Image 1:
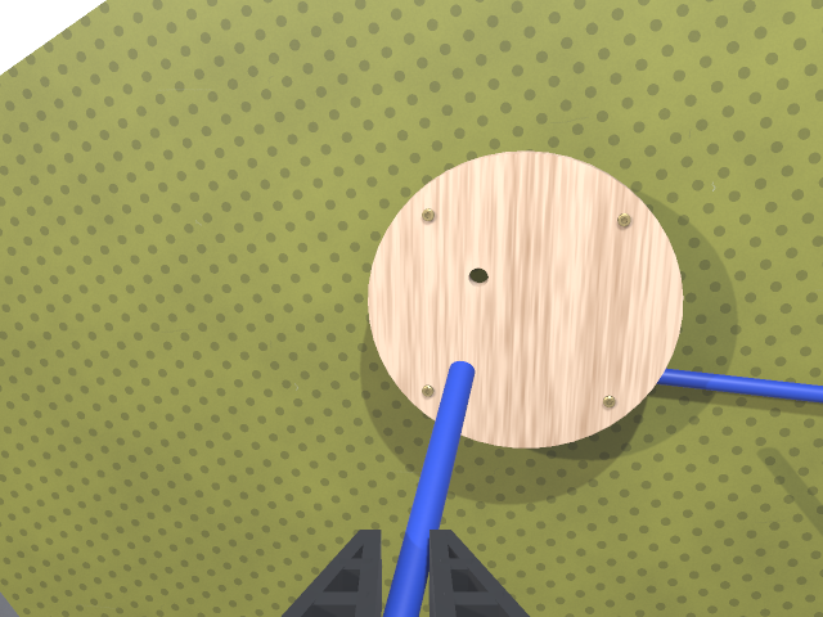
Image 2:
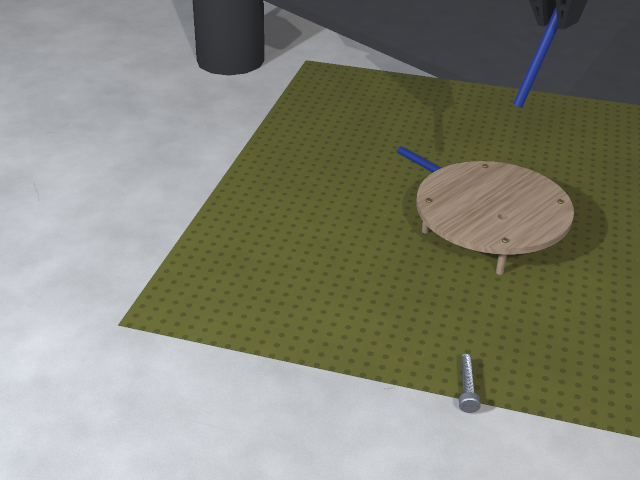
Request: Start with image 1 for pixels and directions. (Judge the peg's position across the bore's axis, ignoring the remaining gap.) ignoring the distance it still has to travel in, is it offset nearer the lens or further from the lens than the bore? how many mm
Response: nearer the lens, 2.1 mm
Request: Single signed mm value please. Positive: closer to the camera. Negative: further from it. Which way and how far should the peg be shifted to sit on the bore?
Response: -2.1
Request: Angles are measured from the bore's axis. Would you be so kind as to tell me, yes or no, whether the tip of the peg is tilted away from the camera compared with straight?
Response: No
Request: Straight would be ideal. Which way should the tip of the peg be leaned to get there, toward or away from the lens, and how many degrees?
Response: Away from the lens, 21°
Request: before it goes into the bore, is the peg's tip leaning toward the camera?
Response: yes
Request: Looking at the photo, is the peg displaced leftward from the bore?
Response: No
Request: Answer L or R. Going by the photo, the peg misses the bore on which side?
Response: R
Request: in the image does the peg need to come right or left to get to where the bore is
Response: left
